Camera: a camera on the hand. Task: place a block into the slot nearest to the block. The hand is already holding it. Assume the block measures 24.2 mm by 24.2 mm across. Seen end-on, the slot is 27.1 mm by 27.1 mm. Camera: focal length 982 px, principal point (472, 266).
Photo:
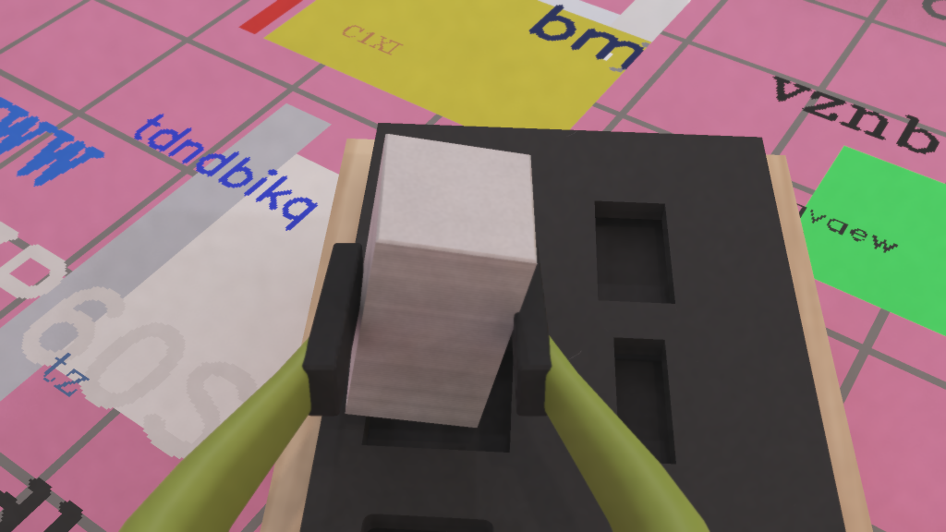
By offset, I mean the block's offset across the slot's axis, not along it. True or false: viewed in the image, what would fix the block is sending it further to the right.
True

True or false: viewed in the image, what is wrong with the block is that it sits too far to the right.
False

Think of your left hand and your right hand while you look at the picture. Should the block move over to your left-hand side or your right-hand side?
It should move over to the right-hand side.

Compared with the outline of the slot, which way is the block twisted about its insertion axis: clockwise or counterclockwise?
It's twisted counterclockwise.

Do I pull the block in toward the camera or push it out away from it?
Pull it in toward the camera, 2 mm.

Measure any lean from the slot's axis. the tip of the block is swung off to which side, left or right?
left

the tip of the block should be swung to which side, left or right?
right
